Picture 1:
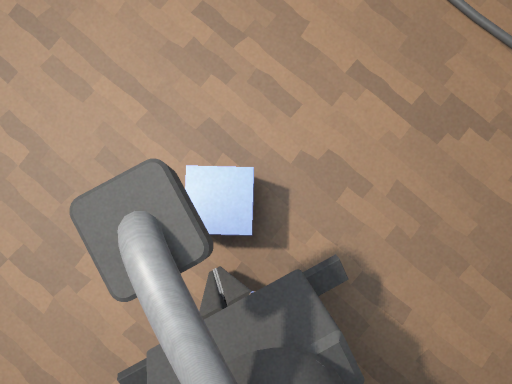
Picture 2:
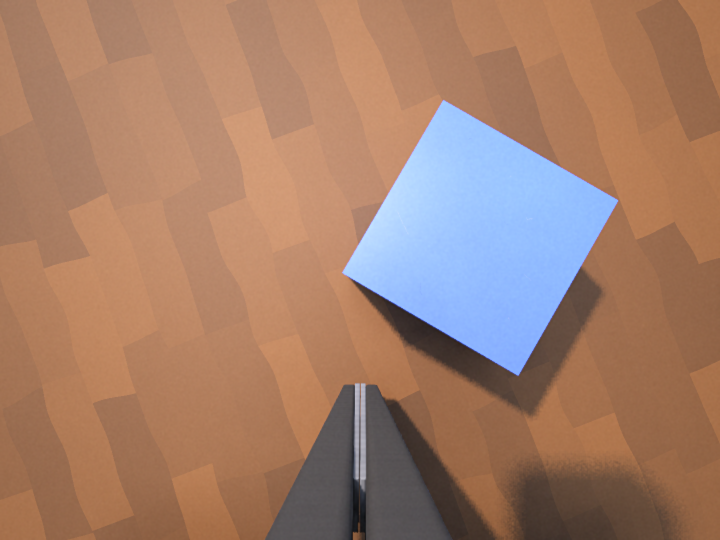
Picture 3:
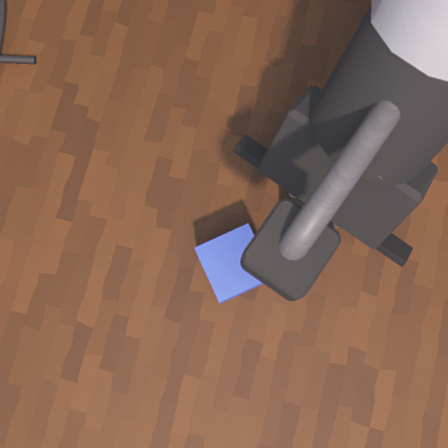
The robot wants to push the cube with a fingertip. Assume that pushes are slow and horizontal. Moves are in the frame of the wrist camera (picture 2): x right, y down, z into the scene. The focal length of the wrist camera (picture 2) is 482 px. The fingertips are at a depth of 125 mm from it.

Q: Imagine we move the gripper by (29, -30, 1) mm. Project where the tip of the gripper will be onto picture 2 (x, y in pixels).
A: (472, 291)

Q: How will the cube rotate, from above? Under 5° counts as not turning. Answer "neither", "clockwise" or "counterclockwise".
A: counterclockwise

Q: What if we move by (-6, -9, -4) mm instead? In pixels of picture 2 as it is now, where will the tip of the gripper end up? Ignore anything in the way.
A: (338, 378)
